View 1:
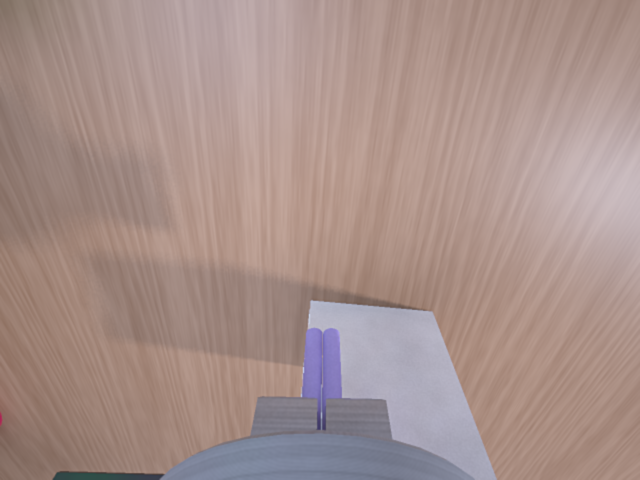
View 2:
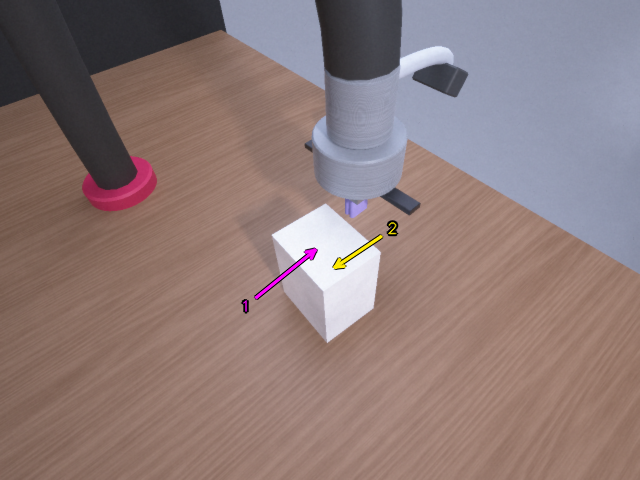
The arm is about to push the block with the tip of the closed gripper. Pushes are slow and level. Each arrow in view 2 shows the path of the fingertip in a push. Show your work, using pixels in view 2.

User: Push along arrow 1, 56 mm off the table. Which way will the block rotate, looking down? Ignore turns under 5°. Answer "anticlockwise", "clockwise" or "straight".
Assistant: Center of mass: (326, 274)
Path: (256, 297) to (314, 250)
Looking along the push, its line passes 23 mm left of the center of mass.
Pushing on the left turns it clockwise.
Answer: clockwise
